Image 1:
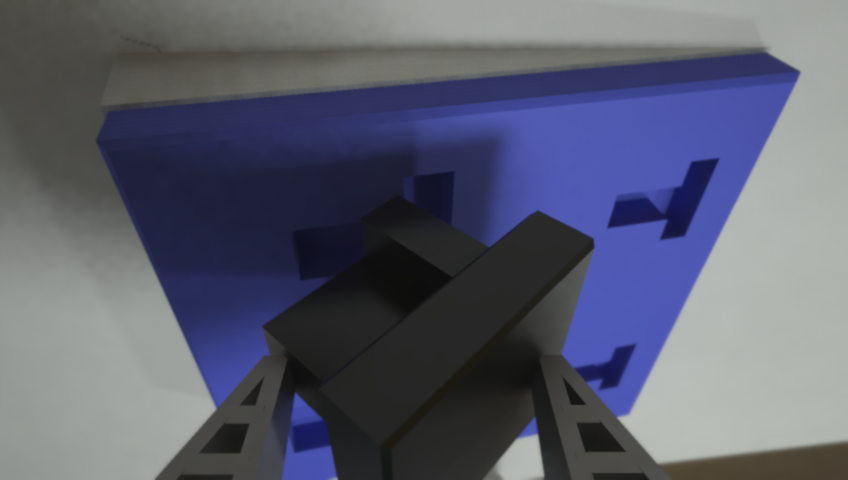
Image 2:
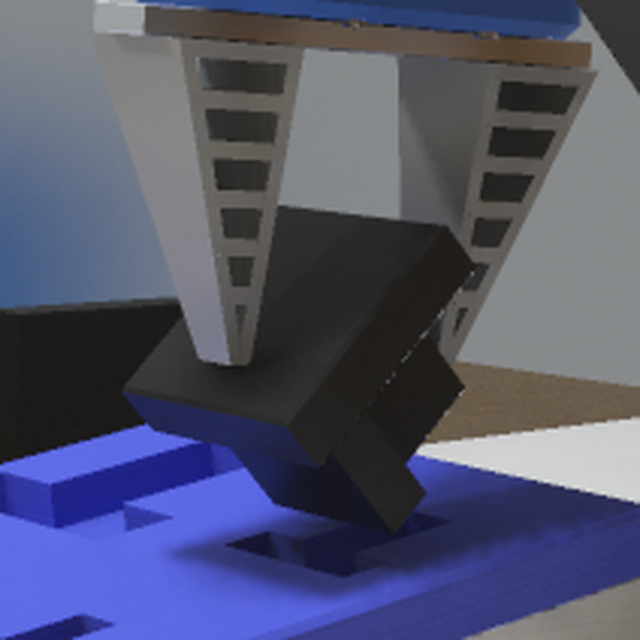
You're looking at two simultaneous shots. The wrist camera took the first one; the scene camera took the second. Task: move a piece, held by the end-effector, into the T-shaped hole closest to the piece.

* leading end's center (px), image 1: (337,298)
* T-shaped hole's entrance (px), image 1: (375,245)
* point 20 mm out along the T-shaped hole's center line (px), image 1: (389,304)
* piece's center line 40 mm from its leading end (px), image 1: (477,406)
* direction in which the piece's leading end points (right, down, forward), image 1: [-0.74, -0.46, 0.50]
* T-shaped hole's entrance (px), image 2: (356,537)
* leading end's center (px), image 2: (389,452)
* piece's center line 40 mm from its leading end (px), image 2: (288,319)
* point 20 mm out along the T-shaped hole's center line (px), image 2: (347,443)
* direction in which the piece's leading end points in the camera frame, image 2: [0.53, 0.67, 0.52]
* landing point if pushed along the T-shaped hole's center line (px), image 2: (395,524)
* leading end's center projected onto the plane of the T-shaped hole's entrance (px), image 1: (331,253)
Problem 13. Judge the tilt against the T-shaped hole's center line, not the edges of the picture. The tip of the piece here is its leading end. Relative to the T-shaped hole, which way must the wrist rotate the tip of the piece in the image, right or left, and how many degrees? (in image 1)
Right, 35 degrees
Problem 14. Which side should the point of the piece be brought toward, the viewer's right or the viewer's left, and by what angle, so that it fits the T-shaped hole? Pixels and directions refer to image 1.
The viewer's right, 35°
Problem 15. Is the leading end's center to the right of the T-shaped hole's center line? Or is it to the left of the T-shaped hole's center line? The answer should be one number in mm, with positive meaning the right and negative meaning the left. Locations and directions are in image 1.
-11.0
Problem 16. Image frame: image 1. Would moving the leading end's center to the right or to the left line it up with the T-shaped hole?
right
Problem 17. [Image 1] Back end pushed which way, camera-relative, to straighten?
Toward the camera.
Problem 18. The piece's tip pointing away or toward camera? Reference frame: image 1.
toward
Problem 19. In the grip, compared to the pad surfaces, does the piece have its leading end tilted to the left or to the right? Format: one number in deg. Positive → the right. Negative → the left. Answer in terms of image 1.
-47
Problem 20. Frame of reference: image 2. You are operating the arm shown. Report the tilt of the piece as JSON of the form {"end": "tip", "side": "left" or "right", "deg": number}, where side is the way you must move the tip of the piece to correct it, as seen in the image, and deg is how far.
{"end": "tip", "side": "left", "deg": 26}
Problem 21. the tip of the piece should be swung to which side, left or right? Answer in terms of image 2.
left
